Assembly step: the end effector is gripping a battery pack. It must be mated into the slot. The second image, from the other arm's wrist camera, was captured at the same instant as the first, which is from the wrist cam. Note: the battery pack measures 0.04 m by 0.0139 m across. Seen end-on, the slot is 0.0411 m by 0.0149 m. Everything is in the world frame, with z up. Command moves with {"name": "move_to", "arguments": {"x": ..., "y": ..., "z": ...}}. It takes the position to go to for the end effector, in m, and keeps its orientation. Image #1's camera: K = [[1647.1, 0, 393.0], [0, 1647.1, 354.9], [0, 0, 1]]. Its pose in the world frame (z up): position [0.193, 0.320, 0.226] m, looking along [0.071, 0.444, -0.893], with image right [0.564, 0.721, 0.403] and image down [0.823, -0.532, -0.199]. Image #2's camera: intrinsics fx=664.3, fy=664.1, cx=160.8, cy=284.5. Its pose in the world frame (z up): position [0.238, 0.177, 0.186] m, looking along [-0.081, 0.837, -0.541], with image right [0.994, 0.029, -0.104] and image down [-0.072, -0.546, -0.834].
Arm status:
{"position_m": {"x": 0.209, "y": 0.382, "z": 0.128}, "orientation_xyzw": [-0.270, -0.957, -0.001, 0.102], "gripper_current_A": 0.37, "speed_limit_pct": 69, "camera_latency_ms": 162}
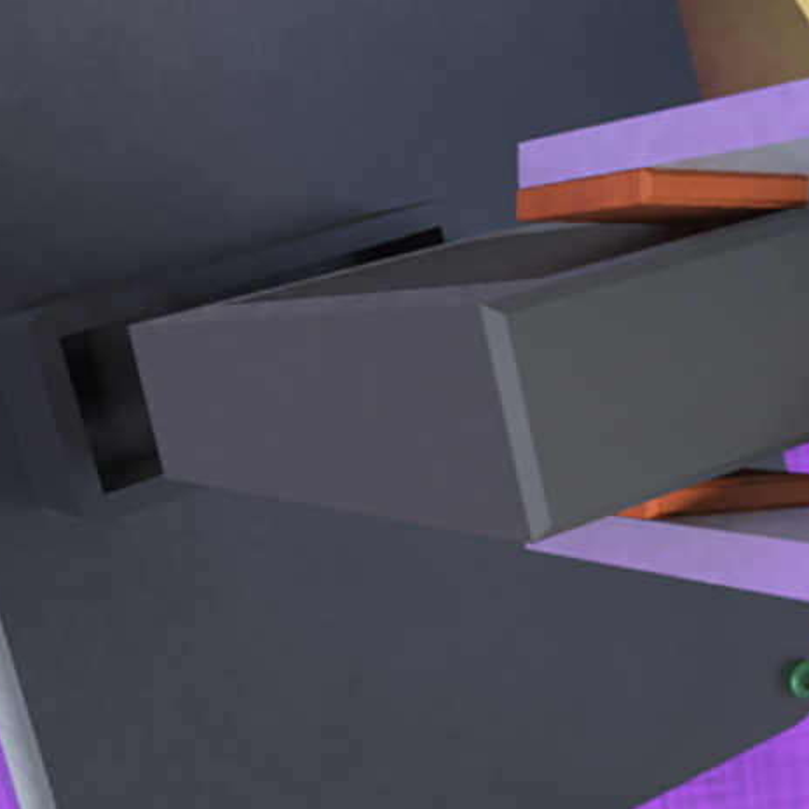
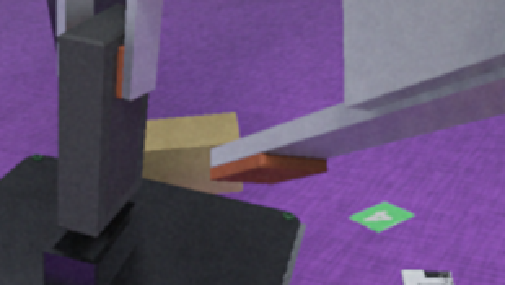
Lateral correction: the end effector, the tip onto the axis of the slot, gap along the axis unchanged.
{"name": "move_to", "arguments": {"x": 0.208, "y": 0.379, "z": 0.128}}

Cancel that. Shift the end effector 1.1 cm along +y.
{"name": "move_to", "arguments": {"x": 0.209, "y": 0.393, "z": 0.128}}
